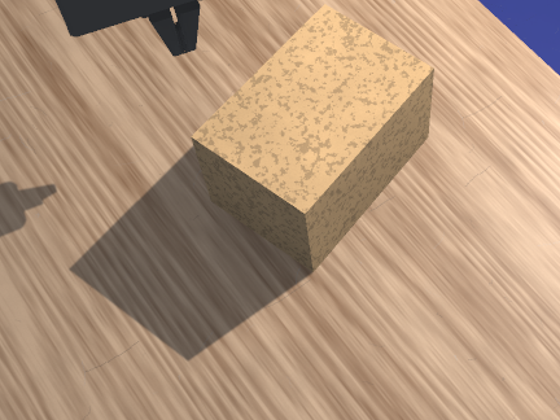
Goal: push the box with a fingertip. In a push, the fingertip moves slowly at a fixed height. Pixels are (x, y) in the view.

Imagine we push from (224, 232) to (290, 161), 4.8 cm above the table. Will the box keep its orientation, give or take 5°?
Yes
